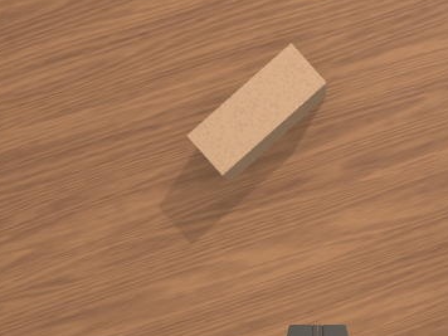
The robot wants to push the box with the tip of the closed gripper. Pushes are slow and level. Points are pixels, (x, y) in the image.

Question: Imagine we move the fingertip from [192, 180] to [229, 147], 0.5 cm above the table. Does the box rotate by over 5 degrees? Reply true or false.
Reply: false
